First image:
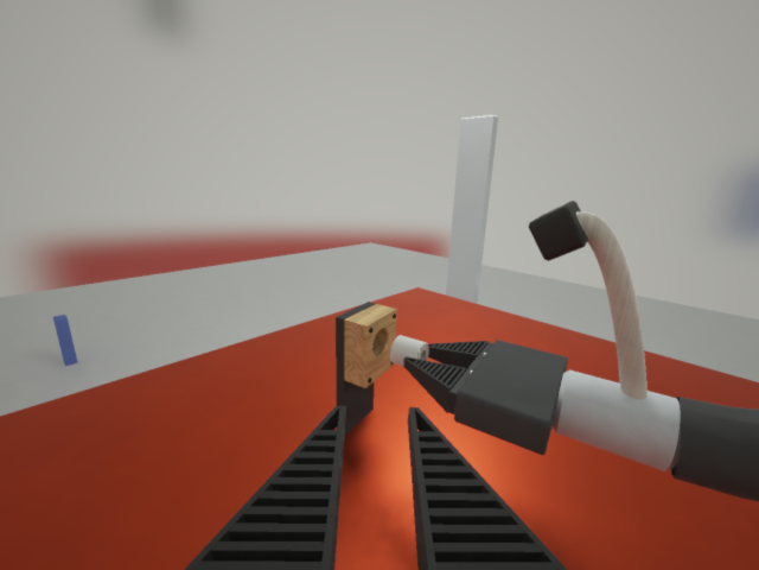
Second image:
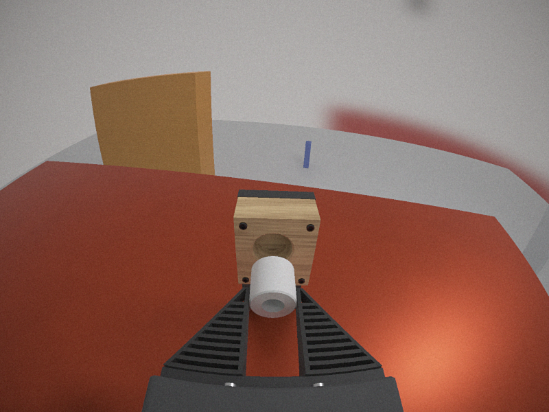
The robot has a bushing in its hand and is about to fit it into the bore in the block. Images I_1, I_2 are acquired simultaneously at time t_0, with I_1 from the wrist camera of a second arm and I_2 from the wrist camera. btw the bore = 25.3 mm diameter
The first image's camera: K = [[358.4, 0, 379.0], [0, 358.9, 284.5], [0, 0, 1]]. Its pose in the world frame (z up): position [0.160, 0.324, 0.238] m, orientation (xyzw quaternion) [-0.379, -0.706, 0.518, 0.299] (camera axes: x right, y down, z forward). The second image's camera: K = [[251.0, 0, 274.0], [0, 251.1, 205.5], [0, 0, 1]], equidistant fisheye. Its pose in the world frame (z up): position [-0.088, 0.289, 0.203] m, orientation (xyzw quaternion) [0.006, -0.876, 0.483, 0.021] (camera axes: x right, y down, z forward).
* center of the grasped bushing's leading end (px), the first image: (397, 349)
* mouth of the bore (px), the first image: (381, 342)
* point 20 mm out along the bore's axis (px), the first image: (400, 348)
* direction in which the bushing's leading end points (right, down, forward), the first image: [-0.84, -0.18, 0.51]
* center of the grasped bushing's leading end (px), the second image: (272, 271)
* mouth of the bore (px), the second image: (272, 250)
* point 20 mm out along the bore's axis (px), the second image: (272, 273)
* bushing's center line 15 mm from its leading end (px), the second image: (272, 291)
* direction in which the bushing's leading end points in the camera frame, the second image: [-0.01, -0.53, 0.85]
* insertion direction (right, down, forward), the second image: [-0.01, -0.53, 0.85]
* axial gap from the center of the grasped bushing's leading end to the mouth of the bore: 17.1 mm
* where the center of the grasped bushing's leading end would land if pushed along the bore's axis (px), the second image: (272, 251)
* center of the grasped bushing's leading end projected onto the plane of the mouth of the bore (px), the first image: (380, 344)

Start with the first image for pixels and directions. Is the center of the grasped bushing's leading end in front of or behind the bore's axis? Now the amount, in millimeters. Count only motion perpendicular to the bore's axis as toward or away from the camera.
0.7 mm behind
